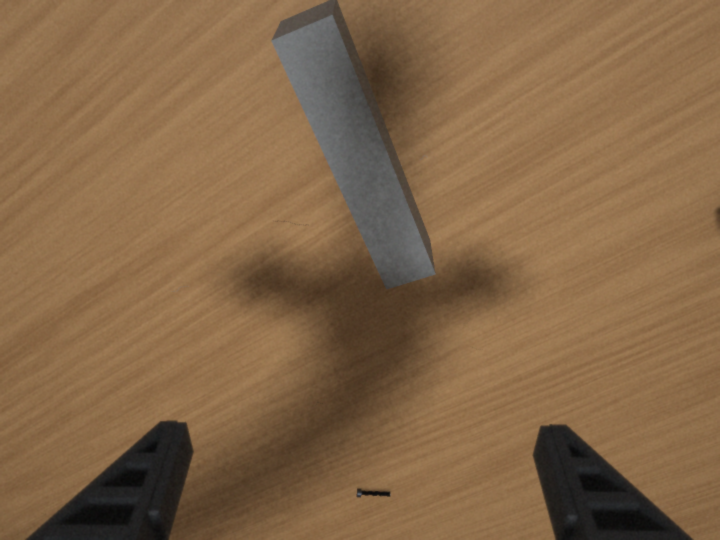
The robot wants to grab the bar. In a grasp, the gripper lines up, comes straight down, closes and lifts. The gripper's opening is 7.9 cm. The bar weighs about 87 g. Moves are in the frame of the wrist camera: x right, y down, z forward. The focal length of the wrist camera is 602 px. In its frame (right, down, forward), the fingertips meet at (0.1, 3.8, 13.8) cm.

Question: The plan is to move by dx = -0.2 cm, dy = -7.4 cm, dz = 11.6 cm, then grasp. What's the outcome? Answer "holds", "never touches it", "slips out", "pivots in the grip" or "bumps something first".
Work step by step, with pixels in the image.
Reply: Open fingertips: (262, 183) and (450, 185)
Their height above the table: 3.6 cm
Way in: clear.
Between the pads: nothing. They close 0.6 cm short of it.
Answer: never touches it
